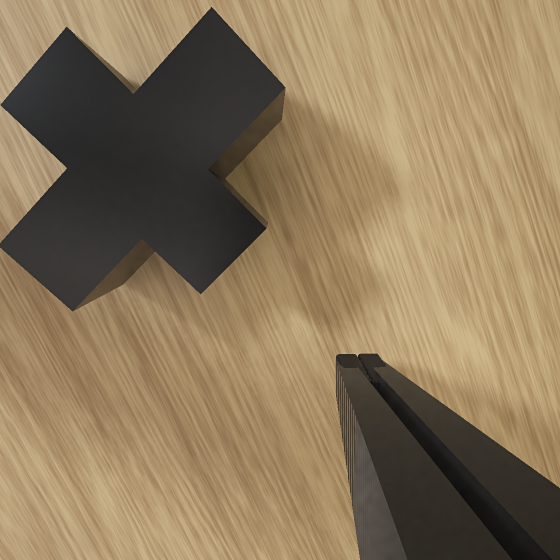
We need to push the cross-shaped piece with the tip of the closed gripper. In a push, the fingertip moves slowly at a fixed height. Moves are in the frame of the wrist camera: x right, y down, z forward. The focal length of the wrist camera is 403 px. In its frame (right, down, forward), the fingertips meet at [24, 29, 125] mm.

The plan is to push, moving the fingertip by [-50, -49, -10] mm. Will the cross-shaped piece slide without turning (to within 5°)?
Yes
